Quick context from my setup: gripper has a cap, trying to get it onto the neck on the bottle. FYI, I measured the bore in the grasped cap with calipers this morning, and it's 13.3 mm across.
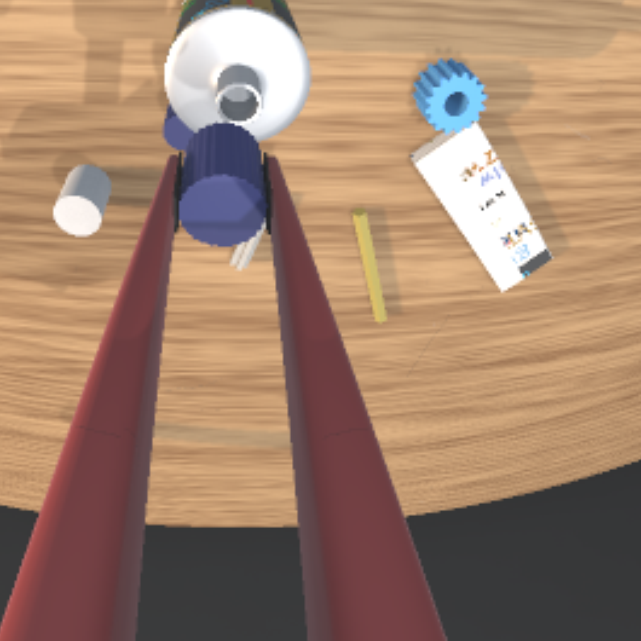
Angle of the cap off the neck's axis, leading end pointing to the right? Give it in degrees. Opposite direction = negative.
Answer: 0
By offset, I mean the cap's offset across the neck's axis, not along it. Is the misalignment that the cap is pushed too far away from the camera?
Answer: Yes
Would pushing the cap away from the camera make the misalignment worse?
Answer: Yes
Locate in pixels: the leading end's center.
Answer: [222, 156]
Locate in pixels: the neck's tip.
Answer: [239, 104]
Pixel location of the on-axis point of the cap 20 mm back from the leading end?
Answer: [222, 206]
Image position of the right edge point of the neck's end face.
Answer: [262, 104]
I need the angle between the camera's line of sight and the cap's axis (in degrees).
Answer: 29°
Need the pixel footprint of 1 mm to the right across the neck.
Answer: 4.0
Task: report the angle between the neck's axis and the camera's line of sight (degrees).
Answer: 24°
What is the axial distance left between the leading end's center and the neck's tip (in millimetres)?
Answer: 18.6 mm
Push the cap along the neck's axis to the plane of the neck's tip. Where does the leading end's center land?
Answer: [223, 120]
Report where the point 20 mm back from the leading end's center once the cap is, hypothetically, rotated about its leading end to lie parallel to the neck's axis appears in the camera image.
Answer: [222, 206]
